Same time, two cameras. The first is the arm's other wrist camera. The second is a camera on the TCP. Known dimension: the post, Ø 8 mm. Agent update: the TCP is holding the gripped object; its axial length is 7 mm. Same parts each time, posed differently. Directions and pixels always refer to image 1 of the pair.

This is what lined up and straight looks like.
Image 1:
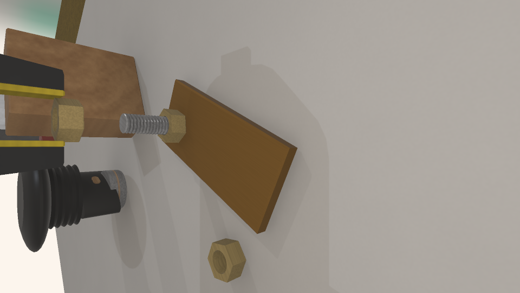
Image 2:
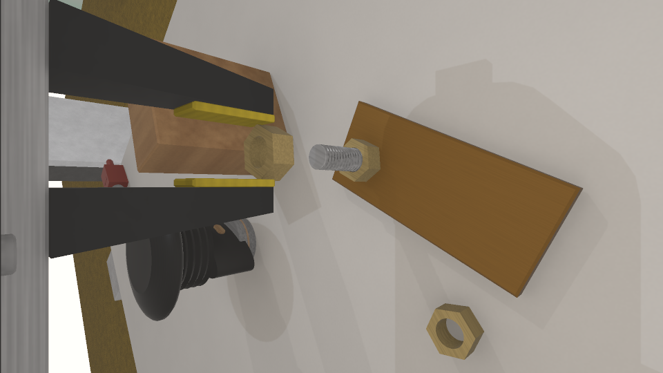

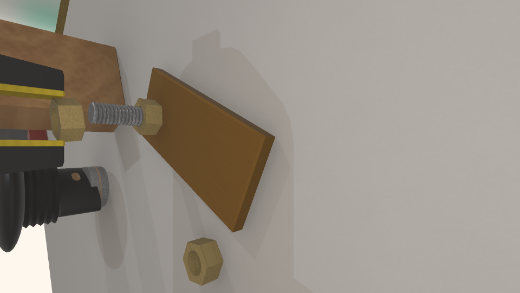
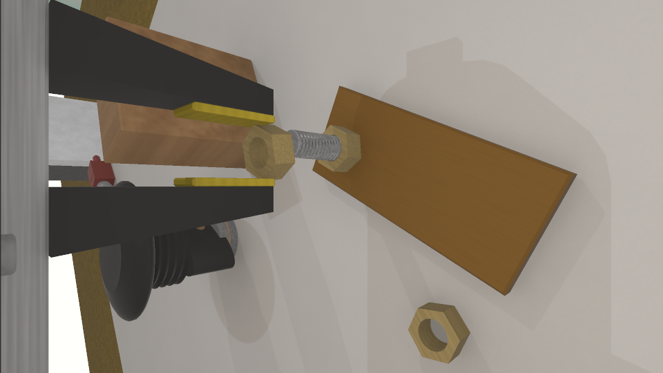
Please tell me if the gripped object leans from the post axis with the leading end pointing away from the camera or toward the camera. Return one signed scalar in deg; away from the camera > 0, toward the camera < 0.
2
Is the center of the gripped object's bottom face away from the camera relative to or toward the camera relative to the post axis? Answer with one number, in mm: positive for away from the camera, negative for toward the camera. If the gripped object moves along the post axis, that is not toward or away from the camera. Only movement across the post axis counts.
0.3
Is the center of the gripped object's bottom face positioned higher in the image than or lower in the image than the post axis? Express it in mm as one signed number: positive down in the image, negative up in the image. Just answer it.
2.6
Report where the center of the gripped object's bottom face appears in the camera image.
(79, 119)
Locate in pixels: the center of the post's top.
(90, 112)
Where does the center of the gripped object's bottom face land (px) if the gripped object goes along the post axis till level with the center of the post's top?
(90, 120)
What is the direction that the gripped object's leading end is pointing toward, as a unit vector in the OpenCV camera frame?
[0.66, -0.11, 0.74]
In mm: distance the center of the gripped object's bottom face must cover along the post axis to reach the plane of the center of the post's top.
3.5 mm

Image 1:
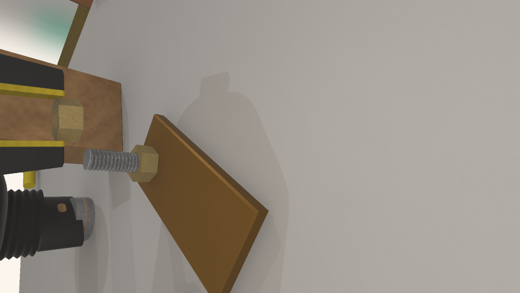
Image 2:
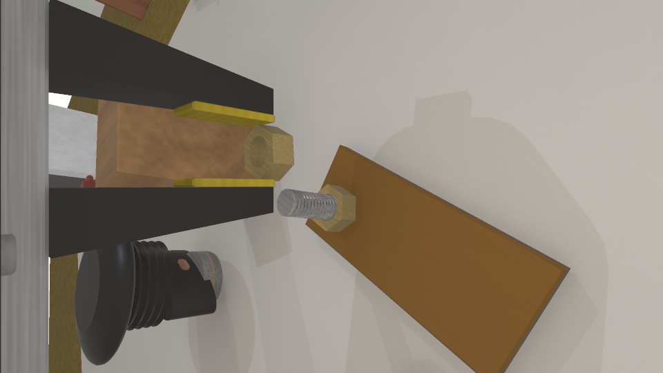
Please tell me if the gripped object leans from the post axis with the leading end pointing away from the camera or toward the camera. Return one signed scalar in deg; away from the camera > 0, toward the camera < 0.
-1
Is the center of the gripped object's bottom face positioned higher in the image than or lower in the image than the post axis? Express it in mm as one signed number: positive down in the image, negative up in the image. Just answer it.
-12.9
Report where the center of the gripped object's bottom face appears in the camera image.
(79, 120)
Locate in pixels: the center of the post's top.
(86, 159)
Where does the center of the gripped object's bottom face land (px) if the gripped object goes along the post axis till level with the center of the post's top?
(91, 122)
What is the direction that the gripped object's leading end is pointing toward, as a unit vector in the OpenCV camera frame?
[0.69, 0.00, 0.73]
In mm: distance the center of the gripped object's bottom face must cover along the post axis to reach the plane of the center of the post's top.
3.8 mm

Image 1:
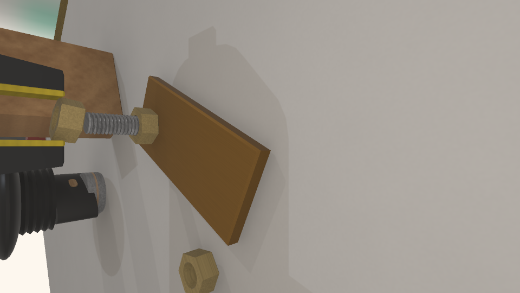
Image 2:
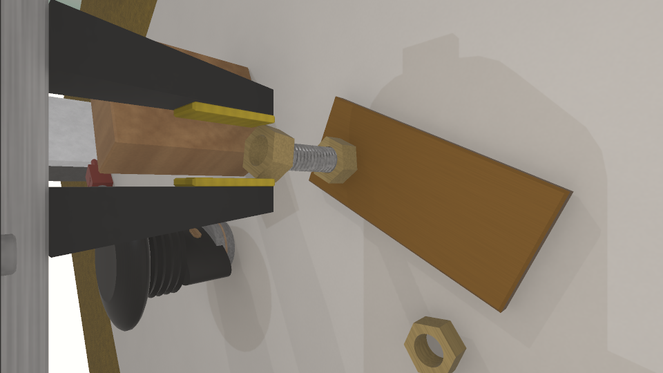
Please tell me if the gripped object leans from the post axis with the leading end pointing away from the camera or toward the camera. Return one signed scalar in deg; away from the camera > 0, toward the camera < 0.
0
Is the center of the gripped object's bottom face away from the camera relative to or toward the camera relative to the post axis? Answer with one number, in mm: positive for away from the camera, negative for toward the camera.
0.0
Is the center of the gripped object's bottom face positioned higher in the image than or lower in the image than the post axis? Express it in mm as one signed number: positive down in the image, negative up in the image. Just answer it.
0.0
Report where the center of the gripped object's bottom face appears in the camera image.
(78, 122)
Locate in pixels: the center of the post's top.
(86, 122)
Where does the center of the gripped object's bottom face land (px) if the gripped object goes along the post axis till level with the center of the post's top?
(86, 122)
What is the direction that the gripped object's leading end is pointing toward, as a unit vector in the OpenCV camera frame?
[0.67, 0.16, 0.73]
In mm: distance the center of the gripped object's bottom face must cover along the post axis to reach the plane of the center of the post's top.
2.1 mm

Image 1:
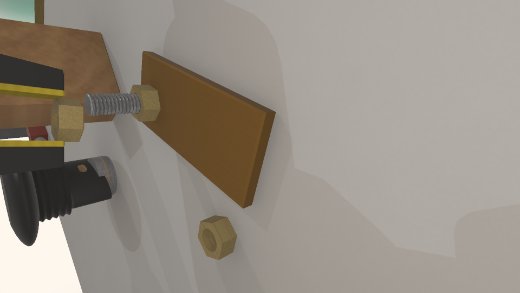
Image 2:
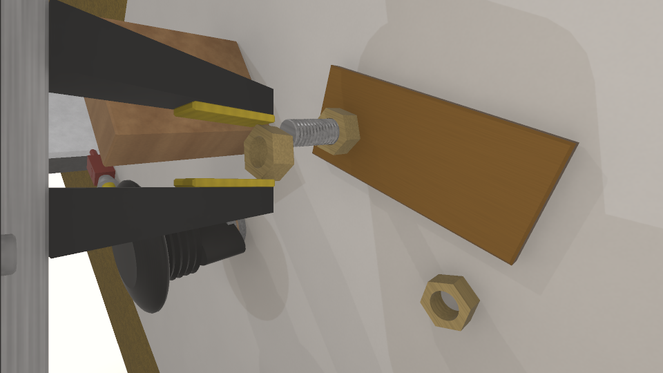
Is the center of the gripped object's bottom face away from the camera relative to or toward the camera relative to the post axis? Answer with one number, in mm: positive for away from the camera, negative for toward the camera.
0.3
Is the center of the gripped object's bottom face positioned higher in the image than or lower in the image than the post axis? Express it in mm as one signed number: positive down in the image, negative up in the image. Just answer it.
5.4
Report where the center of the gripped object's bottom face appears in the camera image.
(79, 120)
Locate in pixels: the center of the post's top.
(87, 104)
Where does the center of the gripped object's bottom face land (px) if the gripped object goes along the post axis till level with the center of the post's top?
(89, 120)
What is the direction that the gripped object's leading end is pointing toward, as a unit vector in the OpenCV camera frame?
[0.69, 0.00, 0.73]
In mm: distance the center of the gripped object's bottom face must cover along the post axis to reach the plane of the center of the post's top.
3.1 mm

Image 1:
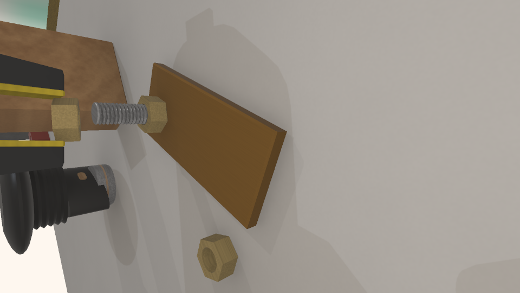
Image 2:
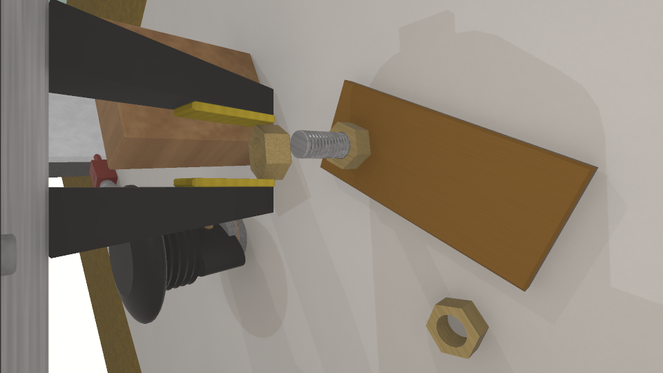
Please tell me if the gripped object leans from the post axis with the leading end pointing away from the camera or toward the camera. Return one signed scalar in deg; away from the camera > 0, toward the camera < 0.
-15
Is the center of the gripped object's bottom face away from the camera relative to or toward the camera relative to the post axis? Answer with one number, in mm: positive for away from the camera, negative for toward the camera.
2.4
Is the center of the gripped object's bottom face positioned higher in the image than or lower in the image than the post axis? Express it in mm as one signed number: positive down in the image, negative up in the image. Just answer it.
2.2
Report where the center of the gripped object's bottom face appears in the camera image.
(79, 119)
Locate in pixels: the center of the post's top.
(94, 113)
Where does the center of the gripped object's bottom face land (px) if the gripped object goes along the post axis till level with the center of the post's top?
(92, 119)
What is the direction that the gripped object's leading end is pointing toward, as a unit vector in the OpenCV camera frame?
[0.86, -0.05, 0.52]
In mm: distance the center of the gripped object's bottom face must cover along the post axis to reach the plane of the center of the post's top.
4.0 mm
